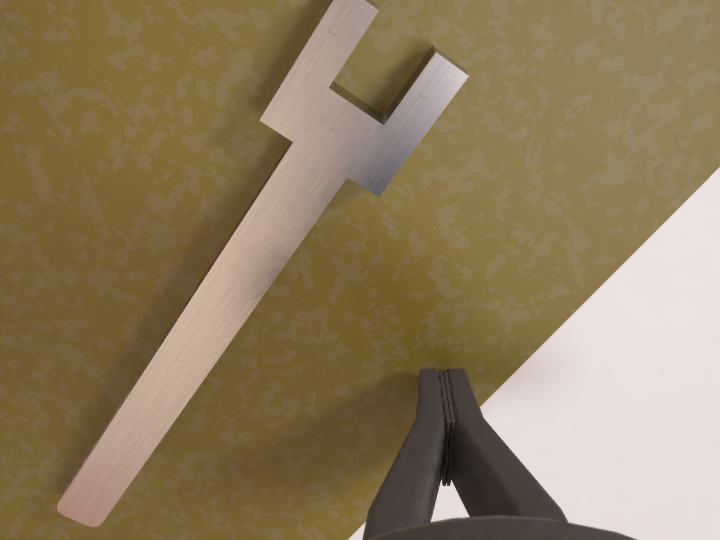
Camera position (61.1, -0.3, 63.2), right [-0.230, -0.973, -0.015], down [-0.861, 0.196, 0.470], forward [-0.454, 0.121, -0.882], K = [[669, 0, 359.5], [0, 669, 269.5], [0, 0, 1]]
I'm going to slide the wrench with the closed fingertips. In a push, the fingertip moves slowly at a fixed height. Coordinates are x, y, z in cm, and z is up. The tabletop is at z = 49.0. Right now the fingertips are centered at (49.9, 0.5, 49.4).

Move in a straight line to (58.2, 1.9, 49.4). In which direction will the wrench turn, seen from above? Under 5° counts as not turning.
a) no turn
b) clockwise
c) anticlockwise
c
